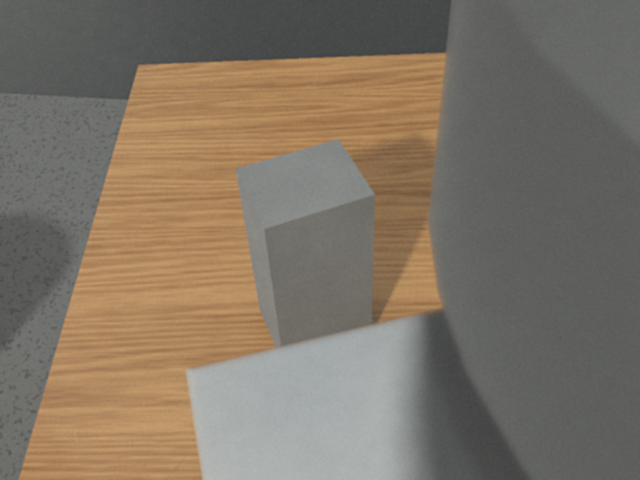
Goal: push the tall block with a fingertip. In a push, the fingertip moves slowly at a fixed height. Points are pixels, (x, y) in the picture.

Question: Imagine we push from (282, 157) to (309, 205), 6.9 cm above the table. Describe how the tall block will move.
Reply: It starts to tip over.
